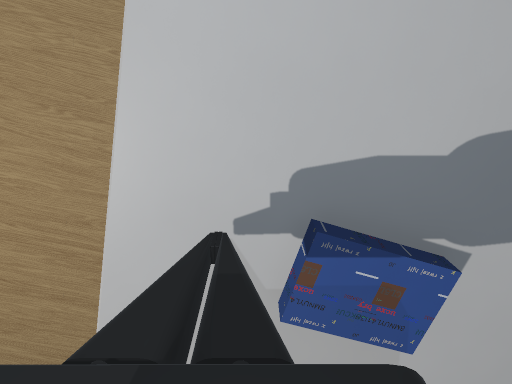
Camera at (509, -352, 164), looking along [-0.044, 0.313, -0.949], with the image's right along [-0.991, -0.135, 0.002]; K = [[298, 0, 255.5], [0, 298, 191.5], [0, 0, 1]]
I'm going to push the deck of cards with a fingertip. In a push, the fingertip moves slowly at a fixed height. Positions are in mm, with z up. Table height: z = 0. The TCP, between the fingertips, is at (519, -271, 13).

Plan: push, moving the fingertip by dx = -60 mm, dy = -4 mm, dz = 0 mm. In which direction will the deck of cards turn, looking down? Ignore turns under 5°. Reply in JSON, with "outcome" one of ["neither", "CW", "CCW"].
{"outcome": "CW"}

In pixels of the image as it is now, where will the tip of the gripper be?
(325, 246)

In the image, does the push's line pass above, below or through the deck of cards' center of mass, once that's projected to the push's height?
Above it

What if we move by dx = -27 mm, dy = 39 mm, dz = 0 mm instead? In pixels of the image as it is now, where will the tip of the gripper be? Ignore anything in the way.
(256, 301)

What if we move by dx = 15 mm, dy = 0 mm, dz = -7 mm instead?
(194, 230)

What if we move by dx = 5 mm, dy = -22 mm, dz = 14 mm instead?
(210, 212)
